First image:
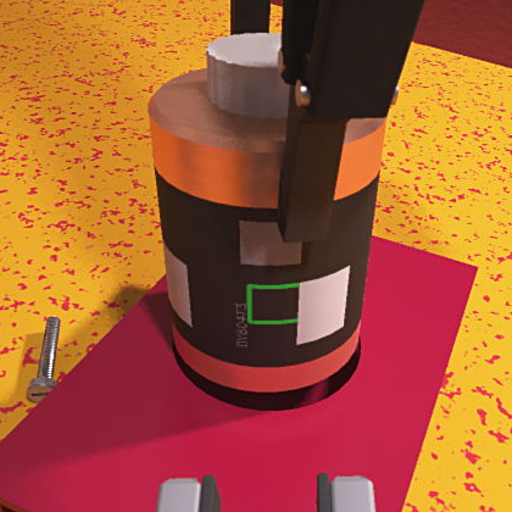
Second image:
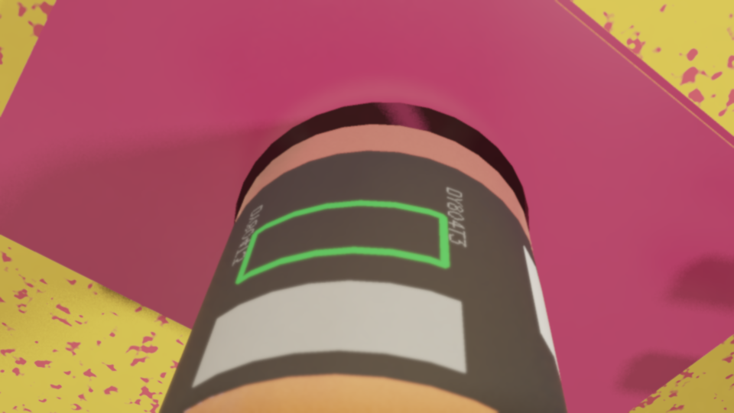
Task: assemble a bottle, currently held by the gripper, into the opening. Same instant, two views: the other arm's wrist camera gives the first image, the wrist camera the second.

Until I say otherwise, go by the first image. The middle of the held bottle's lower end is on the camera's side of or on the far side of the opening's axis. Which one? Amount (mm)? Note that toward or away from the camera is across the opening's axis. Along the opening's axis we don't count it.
camera's side, 0.1 mm

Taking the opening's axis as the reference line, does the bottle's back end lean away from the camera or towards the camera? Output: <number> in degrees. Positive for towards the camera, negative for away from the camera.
-3

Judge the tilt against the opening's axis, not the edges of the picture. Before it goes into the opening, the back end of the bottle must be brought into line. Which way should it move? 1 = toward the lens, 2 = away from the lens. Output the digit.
1

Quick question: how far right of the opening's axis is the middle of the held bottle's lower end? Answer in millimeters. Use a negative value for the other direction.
-0.6
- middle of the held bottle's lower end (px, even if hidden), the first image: [266, 330]
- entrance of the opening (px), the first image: [267, 337]
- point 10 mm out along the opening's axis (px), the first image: [269, 315]
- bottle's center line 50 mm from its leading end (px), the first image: [267, 200]
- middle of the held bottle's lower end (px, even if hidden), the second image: [381, 249]
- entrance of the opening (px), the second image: [381, 238]
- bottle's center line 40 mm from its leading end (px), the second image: [369, 392]
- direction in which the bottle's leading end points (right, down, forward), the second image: [0.07, -0.56, 0.83]
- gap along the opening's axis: 3.4 mm
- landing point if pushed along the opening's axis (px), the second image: [381, 240]
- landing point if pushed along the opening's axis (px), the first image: [266, 337]
